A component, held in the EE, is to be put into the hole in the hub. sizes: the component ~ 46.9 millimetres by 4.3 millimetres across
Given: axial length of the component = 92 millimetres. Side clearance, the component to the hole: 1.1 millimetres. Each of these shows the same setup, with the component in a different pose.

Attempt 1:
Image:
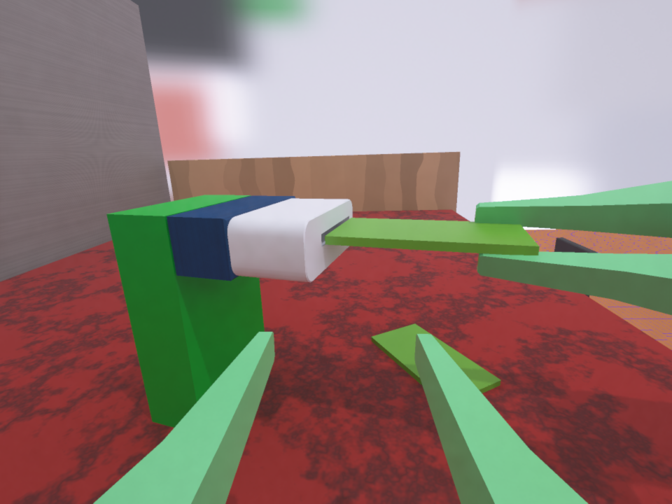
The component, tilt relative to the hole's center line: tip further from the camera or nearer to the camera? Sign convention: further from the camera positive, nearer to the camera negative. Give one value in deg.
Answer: -0.2
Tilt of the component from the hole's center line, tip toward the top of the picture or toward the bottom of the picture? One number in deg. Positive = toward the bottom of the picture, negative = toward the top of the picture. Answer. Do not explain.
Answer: 0.0
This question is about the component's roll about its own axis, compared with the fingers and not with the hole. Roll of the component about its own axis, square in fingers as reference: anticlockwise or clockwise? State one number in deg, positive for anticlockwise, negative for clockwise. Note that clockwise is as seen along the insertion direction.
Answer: -19.3
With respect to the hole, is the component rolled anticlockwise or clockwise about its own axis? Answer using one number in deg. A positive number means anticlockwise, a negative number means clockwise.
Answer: 0.0
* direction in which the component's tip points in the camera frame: [-0.95, -0.06, 0.30]
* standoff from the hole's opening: 1.2 mm

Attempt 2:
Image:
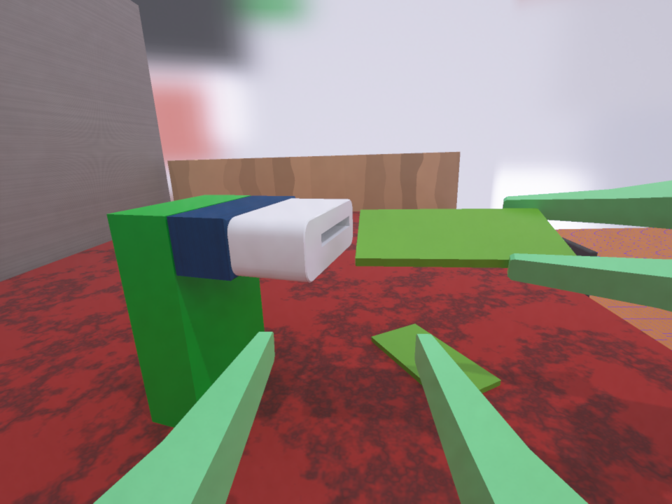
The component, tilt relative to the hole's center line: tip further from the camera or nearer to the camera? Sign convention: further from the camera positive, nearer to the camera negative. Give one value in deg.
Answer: -10.9
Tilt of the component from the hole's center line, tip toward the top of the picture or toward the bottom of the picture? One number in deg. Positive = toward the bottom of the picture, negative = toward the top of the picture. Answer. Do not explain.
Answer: 2.6
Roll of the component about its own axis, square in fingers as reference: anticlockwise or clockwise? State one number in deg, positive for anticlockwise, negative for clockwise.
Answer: -0.5
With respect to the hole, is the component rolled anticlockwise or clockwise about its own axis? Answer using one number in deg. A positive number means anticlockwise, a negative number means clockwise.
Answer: 17.3
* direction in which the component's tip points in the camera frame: [-0.99, -0.01, 0.12]
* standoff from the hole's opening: 15.3 mm

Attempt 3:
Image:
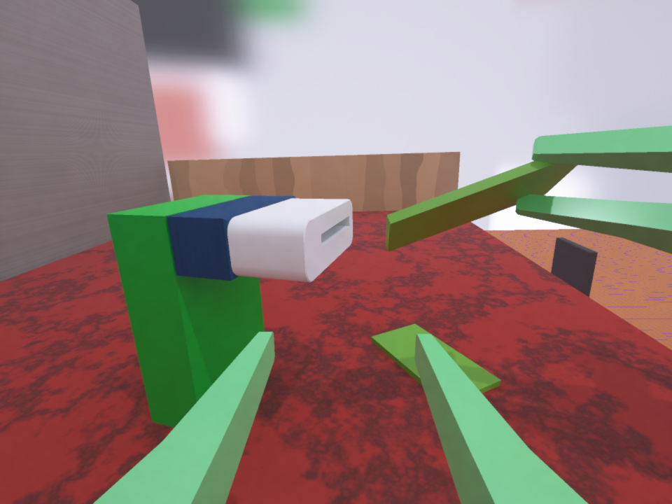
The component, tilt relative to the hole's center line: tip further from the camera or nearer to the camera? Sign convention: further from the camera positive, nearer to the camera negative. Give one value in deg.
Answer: -17.2
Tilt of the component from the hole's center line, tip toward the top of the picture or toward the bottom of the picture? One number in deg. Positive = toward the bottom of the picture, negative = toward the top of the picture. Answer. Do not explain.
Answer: 22.7
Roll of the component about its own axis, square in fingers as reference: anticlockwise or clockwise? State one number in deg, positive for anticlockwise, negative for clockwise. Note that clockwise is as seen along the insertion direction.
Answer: 17.4
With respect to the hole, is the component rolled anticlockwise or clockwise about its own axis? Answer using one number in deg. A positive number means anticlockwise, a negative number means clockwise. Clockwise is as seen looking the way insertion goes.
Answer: -29.6
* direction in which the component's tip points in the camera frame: [-0.94, 0.34, 0.03]
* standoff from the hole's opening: 29.4 mm

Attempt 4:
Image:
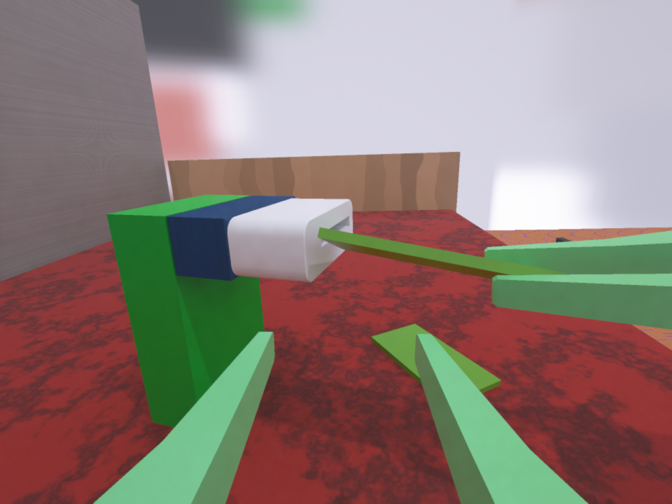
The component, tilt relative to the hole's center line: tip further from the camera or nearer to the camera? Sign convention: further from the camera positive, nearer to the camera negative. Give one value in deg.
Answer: -2.3
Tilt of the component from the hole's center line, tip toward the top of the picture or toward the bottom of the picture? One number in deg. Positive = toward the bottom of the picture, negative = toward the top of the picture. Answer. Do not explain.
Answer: -7.7
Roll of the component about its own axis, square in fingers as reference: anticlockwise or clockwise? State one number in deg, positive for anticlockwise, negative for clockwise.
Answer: -22.4
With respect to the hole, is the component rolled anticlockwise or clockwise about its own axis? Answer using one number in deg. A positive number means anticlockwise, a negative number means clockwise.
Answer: -22.3
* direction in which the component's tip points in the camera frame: [-0.95, -0.19, 0.26]
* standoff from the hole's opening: 5.5 mm

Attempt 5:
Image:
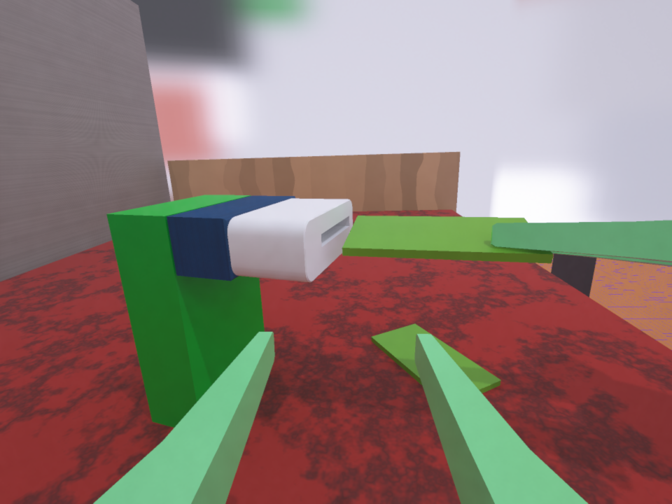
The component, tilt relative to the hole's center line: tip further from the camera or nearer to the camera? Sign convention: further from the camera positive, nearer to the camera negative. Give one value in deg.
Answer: -5.1
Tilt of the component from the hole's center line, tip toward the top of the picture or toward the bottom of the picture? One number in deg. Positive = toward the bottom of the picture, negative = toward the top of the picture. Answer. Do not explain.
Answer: 1.3
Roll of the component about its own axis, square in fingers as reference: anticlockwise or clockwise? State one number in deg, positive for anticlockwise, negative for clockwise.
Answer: 25.1
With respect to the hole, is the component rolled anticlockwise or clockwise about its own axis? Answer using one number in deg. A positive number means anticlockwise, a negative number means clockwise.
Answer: 8.6
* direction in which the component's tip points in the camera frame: [-0.97, -0.03, 0.22]
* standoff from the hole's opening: 7.4 mm

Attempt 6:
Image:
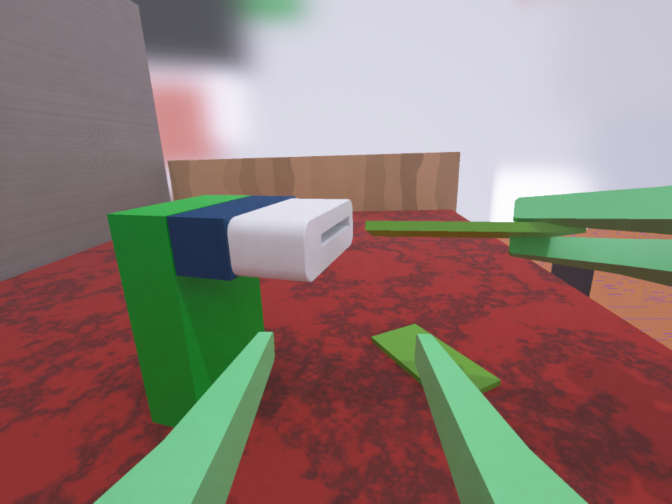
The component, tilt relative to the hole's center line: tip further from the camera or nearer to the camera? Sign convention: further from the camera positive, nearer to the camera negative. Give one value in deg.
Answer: -7.6
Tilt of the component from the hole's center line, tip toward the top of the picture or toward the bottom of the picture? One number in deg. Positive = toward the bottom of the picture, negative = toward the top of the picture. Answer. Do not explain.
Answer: 1.7
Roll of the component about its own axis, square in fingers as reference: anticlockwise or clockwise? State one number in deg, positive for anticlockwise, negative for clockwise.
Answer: 23.4
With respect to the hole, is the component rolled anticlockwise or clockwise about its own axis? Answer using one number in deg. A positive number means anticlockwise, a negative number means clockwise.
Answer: -17.4
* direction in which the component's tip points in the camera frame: [-0.98, -0.02, 0.18]
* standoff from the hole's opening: 18.2 mm

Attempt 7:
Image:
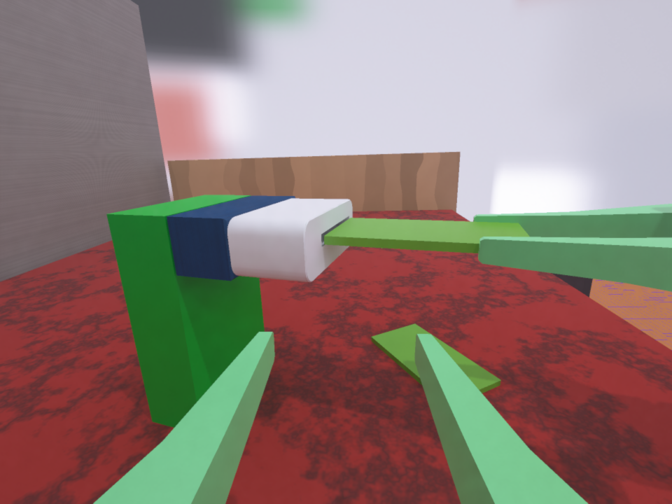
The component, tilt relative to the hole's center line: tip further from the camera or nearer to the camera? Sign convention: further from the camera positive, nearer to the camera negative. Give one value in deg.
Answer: 0.0
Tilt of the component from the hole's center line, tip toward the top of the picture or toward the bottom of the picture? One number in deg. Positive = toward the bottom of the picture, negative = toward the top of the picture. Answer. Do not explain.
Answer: 0.0
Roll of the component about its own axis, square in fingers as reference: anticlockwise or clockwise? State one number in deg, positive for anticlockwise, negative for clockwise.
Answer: 0.0
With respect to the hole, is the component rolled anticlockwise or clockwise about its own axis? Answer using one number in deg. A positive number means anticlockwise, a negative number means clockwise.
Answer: 0.0
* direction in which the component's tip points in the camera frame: [-0.95, -0.06, 0.31]
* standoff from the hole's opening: 0.8 mm

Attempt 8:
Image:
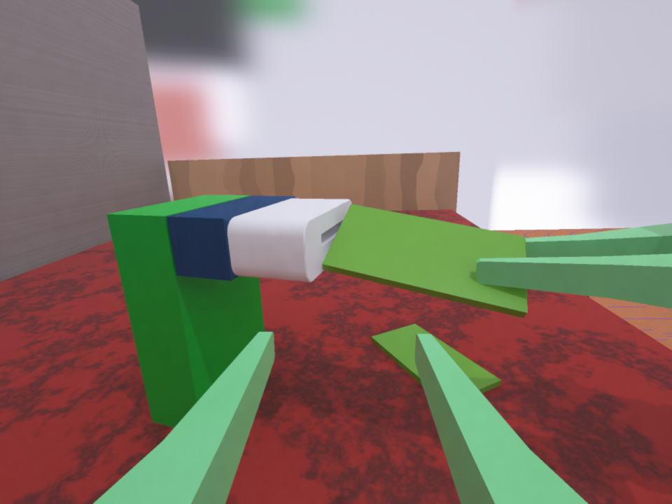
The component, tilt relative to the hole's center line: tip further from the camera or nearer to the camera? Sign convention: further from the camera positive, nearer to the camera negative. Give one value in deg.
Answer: -2.7
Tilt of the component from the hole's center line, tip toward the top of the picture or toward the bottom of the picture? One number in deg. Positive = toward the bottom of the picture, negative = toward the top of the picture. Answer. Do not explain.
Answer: -9.0
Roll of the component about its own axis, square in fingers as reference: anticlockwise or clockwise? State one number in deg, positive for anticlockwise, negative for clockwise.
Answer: 29.7
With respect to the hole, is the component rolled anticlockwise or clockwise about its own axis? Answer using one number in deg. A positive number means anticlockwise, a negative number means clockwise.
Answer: 29.8
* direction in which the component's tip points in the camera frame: [-0.94, -0.21, 0.25]
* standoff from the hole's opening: 2.2 mm
